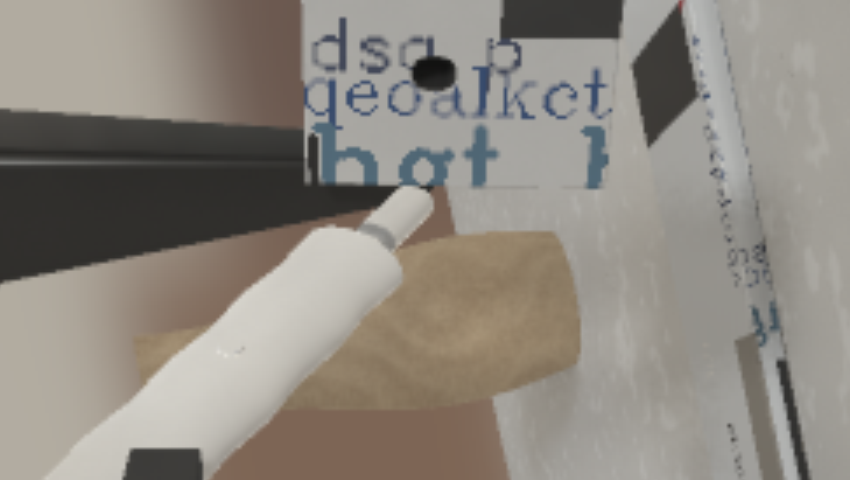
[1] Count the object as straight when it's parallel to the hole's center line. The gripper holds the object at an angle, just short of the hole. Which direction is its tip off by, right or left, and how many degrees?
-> Right, 24 degrees

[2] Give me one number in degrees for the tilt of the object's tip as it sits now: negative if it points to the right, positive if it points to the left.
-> -24°

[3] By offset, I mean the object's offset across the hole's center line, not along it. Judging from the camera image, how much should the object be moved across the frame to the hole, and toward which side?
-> 1 mm toward the right

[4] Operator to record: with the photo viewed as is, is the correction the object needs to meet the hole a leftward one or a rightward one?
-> Rightward

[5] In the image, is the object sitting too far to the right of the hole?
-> No

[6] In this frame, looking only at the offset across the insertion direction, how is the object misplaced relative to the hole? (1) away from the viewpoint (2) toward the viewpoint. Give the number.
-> 1

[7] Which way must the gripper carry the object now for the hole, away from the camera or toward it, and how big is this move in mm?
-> Toward the camera, 10 mm.

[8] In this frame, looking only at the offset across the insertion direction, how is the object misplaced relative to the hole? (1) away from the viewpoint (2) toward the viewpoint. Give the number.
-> 1

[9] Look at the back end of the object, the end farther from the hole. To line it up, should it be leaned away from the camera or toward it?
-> Toward it

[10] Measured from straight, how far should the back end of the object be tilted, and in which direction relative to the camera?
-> 6°, toward the camera
